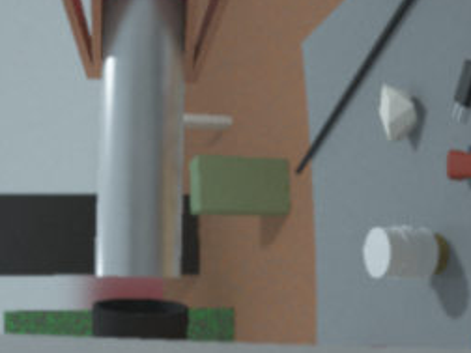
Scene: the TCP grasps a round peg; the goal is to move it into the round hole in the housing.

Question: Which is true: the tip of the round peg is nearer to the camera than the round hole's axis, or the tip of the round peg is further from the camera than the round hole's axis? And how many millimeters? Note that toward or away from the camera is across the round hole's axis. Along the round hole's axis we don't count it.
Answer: Unclear from this view: somewhere between 17.0 mm nearer and 4.0 mm nearer. A closer look or another angle would help.

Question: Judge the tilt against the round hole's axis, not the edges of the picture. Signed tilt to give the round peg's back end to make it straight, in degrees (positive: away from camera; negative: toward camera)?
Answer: -7°

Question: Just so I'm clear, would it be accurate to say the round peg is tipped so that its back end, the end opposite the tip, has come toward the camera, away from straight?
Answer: No

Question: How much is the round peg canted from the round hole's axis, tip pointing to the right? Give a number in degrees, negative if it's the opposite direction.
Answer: +1

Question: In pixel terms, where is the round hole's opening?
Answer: [140, 305]

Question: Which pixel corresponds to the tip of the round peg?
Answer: [138, 276]

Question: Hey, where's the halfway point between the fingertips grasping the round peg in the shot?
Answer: [142, 74]

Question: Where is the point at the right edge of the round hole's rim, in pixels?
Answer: [183, 307]

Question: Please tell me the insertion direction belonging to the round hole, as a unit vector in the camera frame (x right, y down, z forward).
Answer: [-0.04, 0.98, 0.17]

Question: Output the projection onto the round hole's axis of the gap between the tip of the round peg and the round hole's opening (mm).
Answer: 9.7 mm

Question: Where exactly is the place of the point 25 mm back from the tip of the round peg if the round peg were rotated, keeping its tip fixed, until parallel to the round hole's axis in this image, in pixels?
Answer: [141, 182]

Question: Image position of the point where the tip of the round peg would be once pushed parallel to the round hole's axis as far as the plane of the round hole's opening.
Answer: [136, 311]
